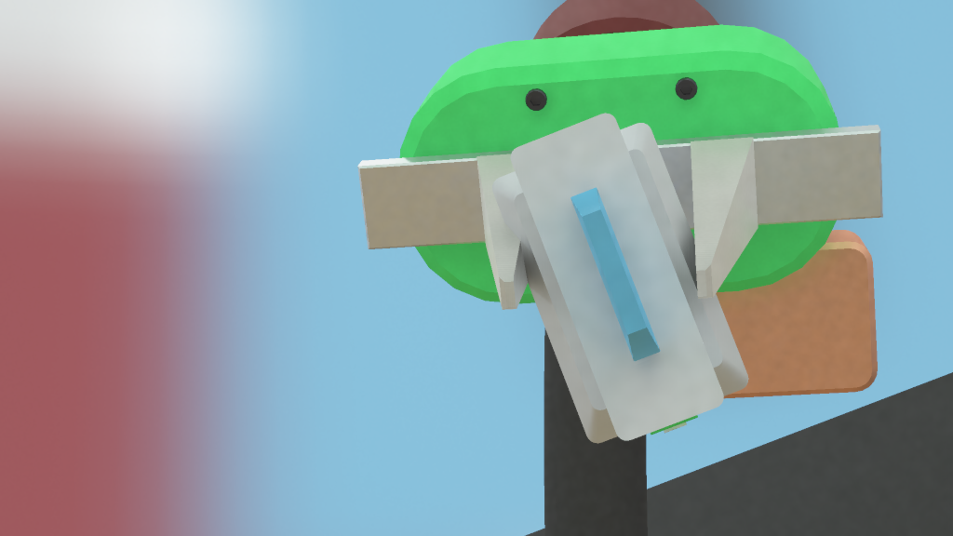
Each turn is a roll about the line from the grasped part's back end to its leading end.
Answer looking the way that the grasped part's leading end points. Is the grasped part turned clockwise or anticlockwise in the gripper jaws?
clockwise
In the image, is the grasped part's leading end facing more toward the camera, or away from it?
toward
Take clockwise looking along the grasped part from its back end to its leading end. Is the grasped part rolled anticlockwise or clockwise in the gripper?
clockwise
